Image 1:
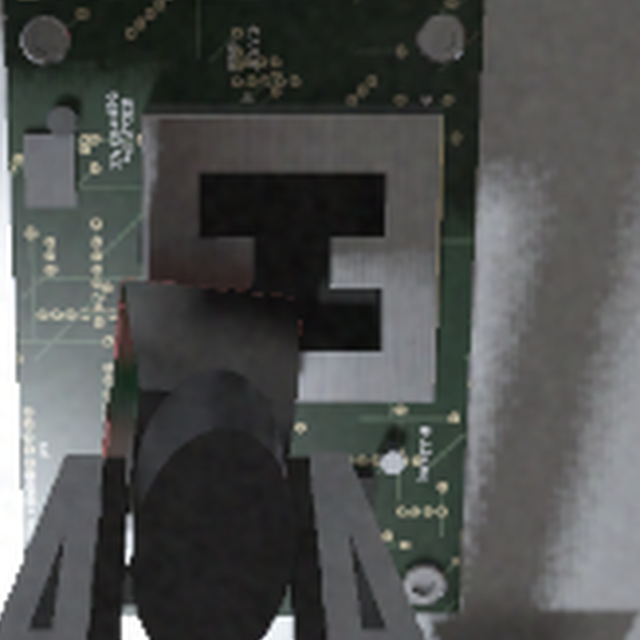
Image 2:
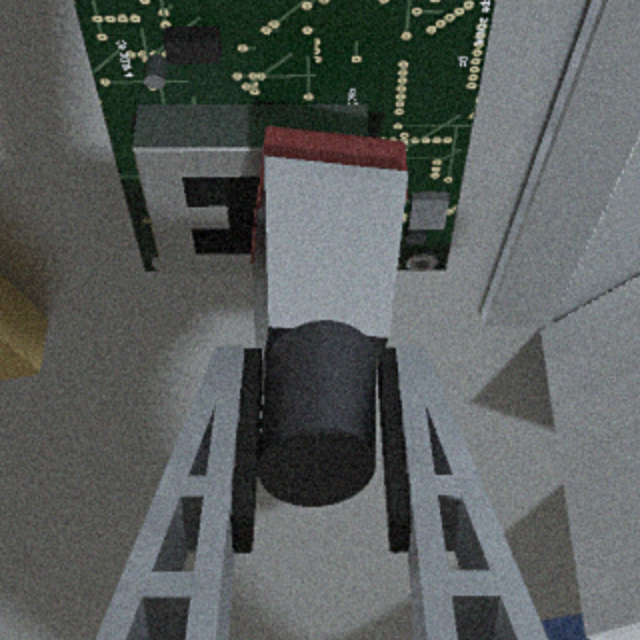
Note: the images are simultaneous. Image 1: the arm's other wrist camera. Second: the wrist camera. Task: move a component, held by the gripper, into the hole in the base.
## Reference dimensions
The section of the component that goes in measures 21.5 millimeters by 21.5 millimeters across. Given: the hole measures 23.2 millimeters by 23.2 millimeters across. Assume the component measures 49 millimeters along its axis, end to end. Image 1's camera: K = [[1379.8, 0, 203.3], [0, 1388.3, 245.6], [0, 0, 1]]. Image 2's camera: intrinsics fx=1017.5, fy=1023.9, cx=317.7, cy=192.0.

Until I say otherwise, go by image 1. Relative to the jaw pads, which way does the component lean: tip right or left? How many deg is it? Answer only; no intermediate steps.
Left, 2 deg
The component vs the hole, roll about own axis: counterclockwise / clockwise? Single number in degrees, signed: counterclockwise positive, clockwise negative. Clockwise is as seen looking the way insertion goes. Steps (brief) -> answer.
Across its tip, its midline runs from [116, 356] to [275, 373]
Matched to the hole, that would run from [115, 366] to [276, 364]
So it's rolled about 7° clockwise
=> -7
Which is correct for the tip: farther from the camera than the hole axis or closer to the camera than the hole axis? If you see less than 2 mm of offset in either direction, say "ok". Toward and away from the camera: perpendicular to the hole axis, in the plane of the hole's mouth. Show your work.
Image 1: tip at [196, 365], hole at [291, 263]
Image 2: tip at [327, 175], hole at [256, 217]
Let g be the gap along the axis, d the offset away from image 1's camera, and s the offset to the right in image 1
s ≈ -13.2 mm
In image 1 it looks 9.5 mm out along the axis: 0.25 g + 0.96 d + 0.15 s = 9.5
In image 2 it looks -7.2 mm out along the axis: 0.82 g - 0.56 d + 0.1 s = -7.2
Solving: g = 0.8 mm, d = 11.7 mm
=> Farther
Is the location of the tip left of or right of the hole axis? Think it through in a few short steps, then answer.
Tip at [196, 365], hole at [291, 263]
Gap along the axis ≈ 0.9 mm
Pushed straight in, it lands at [196, 363]
Its miss has a component of 104.6 px left
Scale that way ≈ 7.92 px/mm
Offset = 104.6 / 7.92 = 13.2 mm
=> Left
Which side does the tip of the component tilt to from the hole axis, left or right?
Left
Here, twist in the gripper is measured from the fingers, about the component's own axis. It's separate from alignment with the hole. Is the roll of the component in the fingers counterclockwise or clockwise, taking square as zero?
Clockwise
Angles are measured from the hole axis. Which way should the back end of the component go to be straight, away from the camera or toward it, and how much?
Toward the camera, 2 degrees.
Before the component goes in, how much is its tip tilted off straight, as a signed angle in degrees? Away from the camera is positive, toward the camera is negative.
-2°
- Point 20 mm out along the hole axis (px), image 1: [302, 306]
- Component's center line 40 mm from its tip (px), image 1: [209, 508]
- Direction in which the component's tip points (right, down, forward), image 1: [-0.04, -0.27, 0.96]
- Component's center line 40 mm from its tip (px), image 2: [318, 403]
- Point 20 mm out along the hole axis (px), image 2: [252, 321]
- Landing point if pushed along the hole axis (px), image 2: [327, 170]
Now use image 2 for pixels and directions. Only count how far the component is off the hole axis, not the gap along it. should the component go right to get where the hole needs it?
no
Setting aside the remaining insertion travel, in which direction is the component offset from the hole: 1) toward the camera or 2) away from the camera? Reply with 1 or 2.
1
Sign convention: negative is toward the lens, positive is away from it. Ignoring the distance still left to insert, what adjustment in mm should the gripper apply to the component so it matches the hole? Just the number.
13.4
